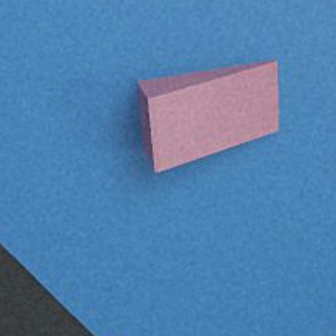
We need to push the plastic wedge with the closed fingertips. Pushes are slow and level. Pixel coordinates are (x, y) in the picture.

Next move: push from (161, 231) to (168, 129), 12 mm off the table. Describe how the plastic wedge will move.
It slides, and turns clockwise by about 25° (seen from above).
